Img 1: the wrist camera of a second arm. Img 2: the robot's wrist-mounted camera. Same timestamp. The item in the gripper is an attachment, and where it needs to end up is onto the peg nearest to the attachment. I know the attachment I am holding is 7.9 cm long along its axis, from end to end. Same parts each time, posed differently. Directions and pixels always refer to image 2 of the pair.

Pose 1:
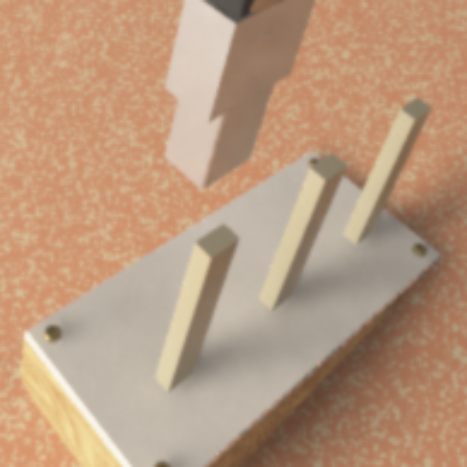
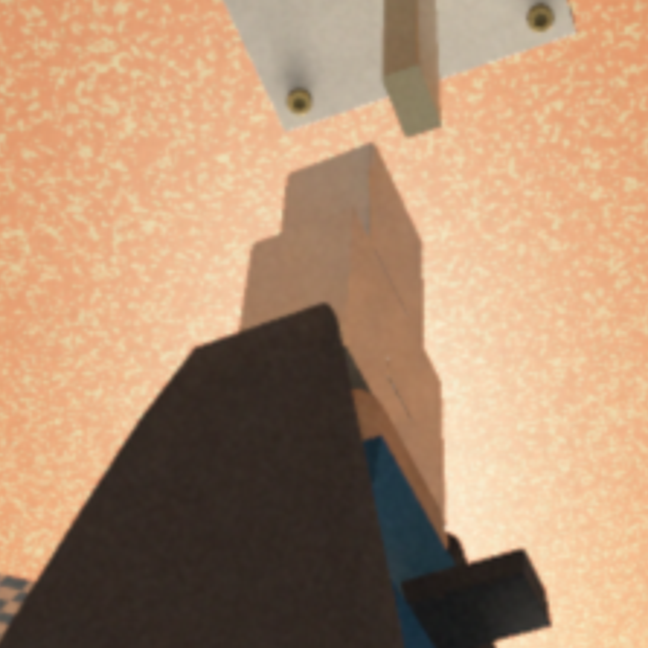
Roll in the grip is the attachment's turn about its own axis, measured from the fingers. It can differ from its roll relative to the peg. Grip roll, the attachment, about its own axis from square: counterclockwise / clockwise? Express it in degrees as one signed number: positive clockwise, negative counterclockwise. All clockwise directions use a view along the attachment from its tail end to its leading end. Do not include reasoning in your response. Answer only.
0
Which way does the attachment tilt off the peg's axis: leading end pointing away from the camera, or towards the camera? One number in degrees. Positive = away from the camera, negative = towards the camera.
0
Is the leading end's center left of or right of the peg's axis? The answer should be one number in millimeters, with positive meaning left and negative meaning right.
7.4
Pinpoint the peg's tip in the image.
(412, 102)
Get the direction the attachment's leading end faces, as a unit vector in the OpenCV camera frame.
[0.00, -0.68, 0.74]

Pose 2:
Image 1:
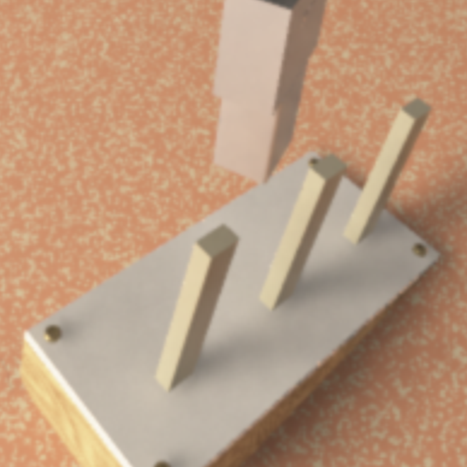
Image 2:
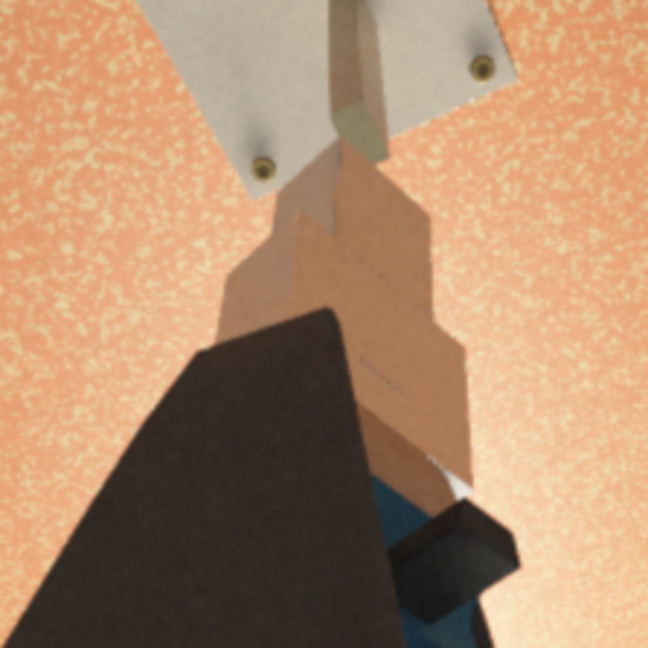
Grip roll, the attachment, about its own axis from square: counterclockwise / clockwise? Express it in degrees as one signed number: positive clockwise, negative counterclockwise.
-22
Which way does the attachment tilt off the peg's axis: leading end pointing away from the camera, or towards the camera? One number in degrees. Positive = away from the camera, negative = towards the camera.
-5
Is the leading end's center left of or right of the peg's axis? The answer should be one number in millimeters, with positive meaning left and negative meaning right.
1.4
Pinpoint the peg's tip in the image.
(360, 137)
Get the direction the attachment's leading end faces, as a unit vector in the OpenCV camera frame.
[0.00, -0.68, 0.74]
